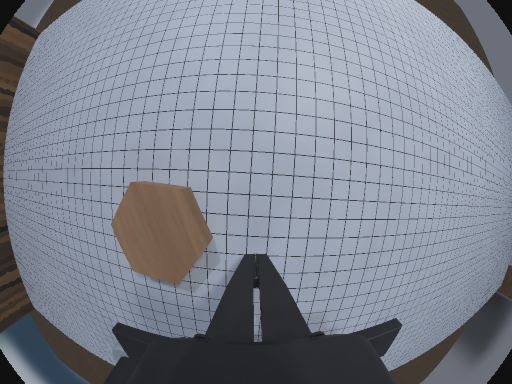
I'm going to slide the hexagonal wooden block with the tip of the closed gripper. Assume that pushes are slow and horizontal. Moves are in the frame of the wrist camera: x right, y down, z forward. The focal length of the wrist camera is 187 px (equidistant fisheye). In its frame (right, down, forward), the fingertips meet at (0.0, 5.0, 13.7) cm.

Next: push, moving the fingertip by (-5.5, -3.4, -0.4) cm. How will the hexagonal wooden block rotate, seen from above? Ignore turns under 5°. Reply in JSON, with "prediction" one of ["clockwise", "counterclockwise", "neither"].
{"prediction": "counterclockwise"}

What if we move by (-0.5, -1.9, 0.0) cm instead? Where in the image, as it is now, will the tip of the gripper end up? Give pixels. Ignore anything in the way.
(248, 233)
